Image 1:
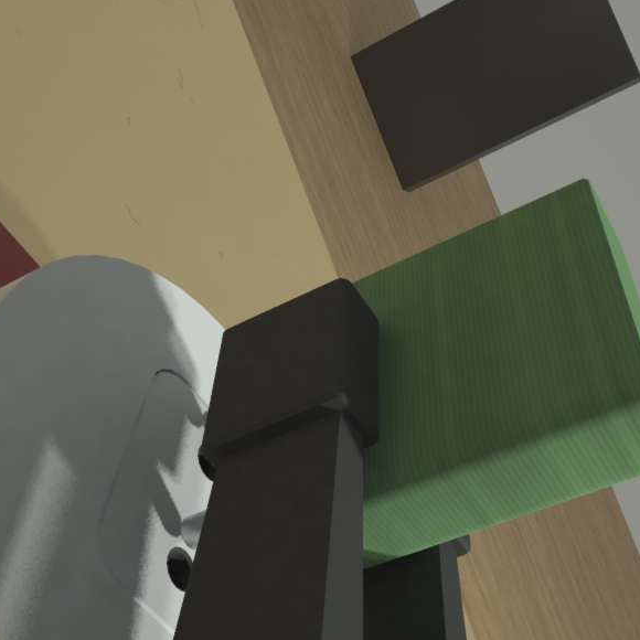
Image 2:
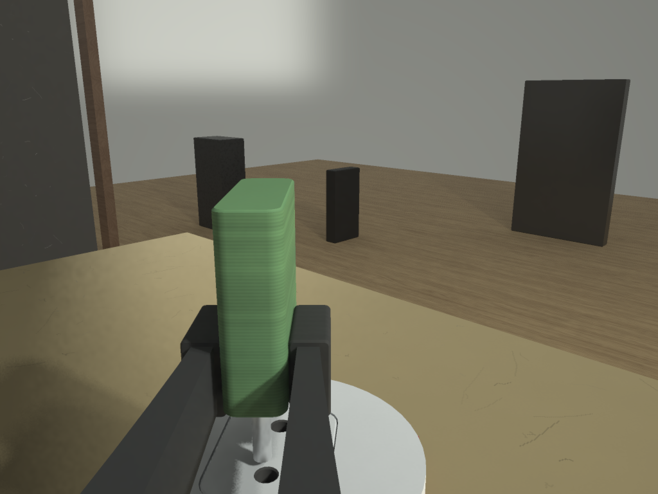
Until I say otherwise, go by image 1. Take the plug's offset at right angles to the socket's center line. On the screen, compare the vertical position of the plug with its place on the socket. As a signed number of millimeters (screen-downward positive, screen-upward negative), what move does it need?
+4 mm

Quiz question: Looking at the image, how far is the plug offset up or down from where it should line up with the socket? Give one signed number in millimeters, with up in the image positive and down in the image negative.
+4 mm

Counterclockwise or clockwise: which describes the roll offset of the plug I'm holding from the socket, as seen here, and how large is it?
Counterclockwise, 5°.

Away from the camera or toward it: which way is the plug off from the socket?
away

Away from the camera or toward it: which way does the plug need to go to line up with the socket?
toward

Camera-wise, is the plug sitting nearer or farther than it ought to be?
farther
